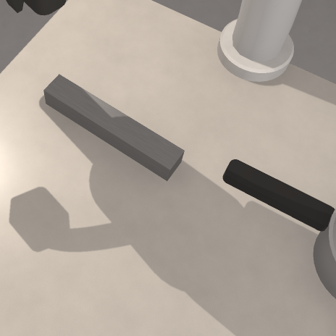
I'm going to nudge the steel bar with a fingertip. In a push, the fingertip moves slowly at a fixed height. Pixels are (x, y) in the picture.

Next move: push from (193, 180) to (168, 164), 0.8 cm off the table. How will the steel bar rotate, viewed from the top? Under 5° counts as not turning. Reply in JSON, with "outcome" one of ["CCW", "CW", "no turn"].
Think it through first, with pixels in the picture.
In the picture, it goes mostly left.
The center of mass is at (111, 125).
The push's line passes through the center of mass.
Pushing left, through the center of mass, slides it with almost no turn.
Answer: {"outcome": "no turn"}
